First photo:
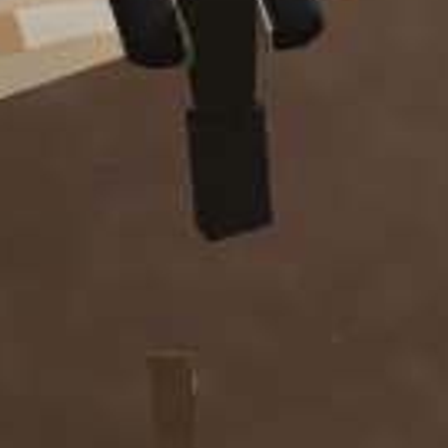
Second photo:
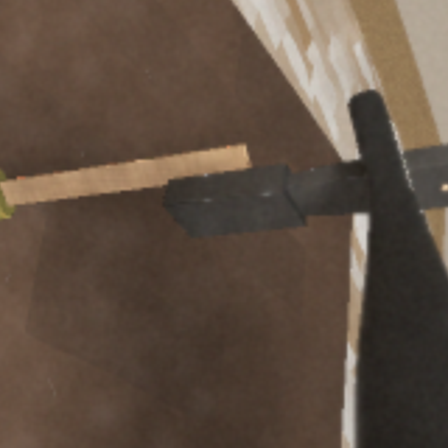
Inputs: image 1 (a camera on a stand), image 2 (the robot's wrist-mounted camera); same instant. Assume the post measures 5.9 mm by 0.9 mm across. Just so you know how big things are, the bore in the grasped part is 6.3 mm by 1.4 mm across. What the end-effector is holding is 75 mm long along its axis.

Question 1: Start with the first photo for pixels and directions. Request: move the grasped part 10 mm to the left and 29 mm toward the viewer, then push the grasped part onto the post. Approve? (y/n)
No. Turn the grasped part 32° clockwise, as seen from its rear end. Then make that move, and push it straight on.
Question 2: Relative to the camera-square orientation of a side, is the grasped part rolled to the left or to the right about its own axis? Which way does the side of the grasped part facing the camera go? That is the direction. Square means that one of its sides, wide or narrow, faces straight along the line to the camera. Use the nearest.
Right
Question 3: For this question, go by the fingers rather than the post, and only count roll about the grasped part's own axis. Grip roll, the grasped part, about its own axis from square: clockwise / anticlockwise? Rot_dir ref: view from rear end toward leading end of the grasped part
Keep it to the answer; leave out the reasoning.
Anticlockwise
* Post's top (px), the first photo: (169, 353)
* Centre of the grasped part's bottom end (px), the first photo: (234, 226)
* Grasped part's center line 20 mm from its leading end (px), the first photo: (224, 107)
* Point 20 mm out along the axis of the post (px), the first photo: (157, 231)
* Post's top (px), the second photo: (248, 158)
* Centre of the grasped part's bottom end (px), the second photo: (179, 209)
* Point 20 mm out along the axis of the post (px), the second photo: (349, 144)
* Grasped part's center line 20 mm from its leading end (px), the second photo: (298, 195)
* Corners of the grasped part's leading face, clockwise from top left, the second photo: (167, 178), (195, 212), (190, 239), (161, 206)
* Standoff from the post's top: 0 mm
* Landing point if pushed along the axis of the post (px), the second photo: (178, 209)
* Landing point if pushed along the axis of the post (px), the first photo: (234, 227)
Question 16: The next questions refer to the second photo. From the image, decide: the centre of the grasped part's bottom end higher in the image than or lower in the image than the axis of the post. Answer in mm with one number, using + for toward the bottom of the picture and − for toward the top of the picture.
7
